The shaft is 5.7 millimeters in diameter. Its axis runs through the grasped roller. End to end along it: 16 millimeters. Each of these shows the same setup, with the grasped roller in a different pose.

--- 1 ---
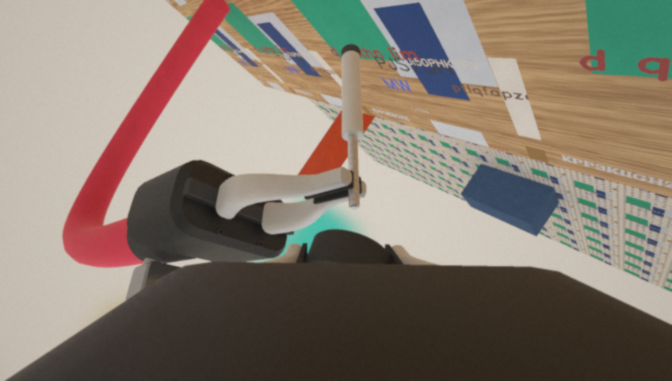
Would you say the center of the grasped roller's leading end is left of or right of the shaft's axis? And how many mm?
1.8 mm left
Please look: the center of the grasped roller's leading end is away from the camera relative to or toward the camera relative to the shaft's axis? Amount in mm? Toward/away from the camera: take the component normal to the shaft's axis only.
1.1 mm toward
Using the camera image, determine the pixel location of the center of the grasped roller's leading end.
[351, 250]
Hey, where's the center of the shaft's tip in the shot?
[354, 208]
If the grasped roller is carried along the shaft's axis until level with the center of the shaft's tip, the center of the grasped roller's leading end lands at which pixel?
[350, 207]
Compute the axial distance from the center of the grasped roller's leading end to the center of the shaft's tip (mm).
22.2

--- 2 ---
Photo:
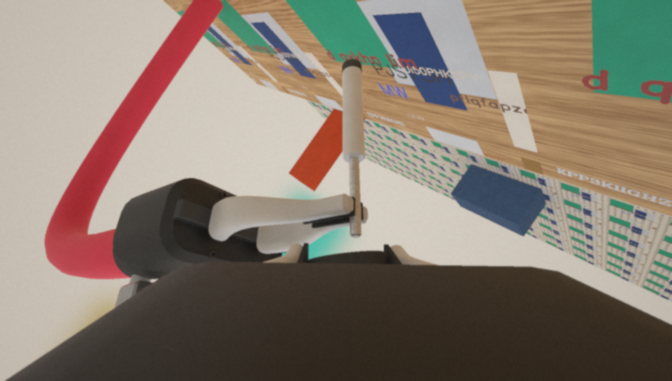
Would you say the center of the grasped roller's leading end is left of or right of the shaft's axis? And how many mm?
5.1 mm left
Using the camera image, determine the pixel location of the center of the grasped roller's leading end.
[345, 256]
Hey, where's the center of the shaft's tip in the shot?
[355, 236]
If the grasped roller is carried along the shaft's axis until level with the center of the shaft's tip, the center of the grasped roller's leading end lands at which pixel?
[345, 236]
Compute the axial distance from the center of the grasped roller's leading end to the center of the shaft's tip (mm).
9.7

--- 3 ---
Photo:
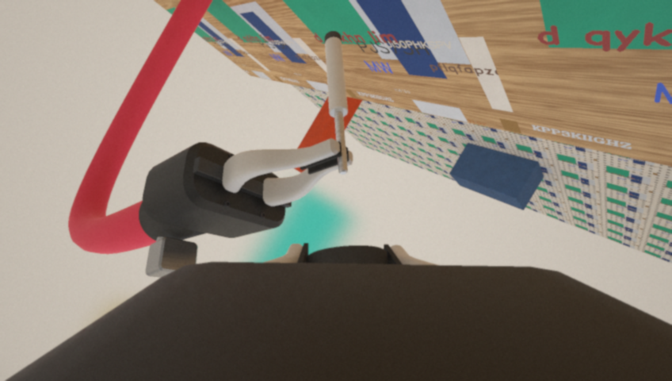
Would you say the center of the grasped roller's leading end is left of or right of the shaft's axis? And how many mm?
1.9 mm left
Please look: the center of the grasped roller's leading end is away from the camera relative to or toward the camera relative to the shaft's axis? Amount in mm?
19.6 mm toward
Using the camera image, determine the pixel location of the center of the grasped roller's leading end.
[346, 254]
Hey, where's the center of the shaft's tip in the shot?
[343, 173]
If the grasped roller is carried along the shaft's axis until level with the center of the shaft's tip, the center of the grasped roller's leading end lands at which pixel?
[338, 157]
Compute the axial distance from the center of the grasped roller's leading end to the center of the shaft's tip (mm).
52.9

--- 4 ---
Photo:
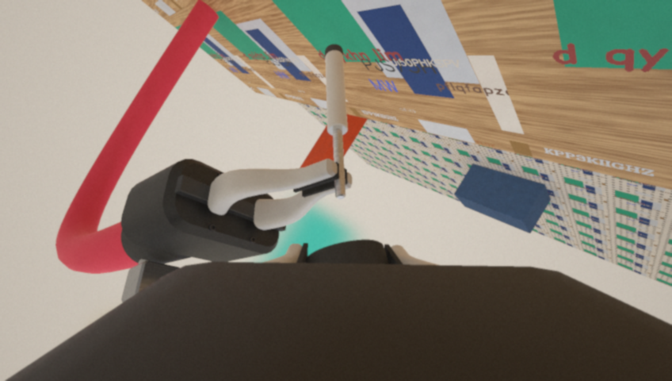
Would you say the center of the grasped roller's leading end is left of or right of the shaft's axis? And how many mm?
0.4 mm right
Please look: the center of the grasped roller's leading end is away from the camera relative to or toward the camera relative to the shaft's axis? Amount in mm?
4.5 mm toward
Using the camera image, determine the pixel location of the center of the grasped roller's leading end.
[343, 253]
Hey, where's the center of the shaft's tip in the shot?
[340, 197]
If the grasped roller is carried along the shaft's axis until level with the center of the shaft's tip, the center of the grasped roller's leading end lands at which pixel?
[341, 194]
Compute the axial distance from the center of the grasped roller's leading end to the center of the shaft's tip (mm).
31.5

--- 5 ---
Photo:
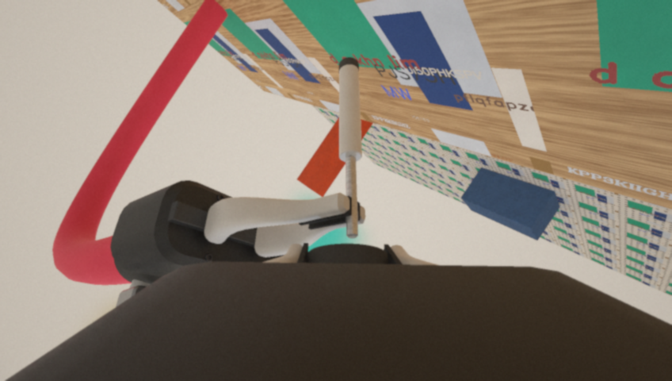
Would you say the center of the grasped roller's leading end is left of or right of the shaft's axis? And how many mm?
2.7 mm left
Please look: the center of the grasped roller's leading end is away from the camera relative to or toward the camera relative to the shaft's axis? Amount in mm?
4.6 mm away
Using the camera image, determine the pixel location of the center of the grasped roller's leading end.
[346, 254]
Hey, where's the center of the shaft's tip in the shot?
[352, 237]
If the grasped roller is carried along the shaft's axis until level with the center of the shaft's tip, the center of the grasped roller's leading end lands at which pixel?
[346, 240]
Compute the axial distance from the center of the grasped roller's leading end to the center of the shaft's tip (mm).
6.8

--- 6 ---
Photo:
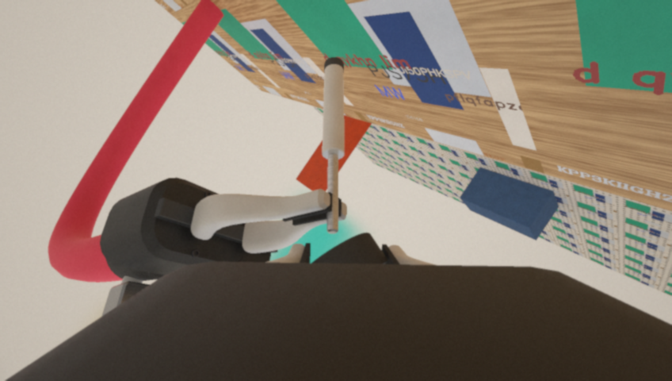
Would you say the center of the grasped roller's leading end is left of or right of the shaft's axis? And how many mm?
1.6 mm right
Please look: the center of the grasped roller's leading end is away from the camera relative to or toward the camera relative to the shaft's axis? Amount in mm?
2.5 mm away
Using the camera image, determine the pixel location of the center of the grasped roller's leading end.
[335, 253]
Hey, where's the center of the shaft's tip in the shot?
[332, 232]
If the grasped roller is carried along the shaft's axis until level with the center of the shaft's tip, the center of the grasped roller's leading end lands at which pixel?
[335, 234]
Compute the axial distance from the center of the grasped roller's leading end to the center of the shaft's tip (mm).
9.8

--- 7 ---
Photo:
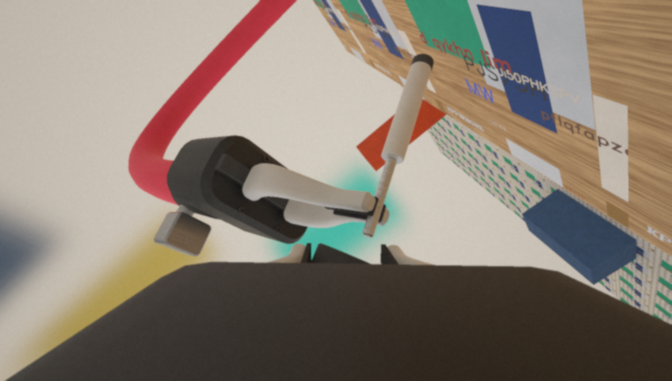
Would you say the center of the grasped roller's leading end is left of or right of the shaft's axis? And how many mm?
2.1 mm left
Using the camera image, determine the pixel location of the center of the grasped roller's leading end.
[355, 258]
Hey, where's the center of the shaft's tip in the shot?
[367, 236]
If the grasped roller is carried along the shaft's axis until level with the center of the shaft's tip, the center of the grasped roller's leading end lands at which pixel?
[363, 234]
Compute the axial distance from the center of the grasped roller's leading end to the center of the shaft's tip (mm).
11.9

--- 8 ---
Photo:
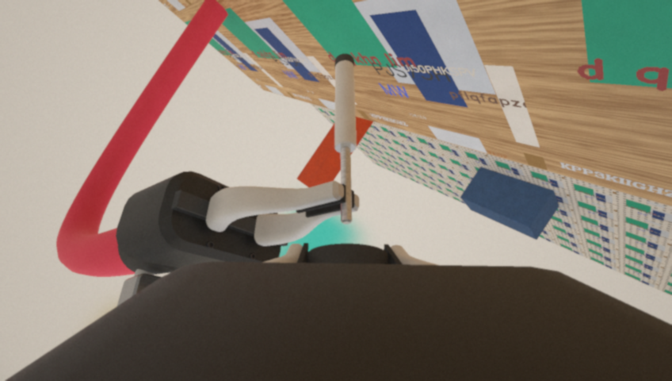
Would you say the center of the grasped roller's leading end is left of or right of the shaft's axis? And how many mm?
0.0 mm
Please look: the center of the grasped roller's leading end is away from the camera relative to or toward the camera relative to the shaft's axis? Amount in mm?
0.0 mm
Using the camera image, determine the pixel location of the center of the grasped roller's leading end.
[346, 254]
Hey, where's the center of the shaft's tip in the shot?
[346, 222]
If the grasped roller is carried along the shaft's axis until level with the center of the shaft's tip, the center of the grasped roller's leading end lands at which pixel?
[346, 222]
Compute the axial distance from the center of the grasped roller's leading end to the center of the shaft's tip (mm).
15.7
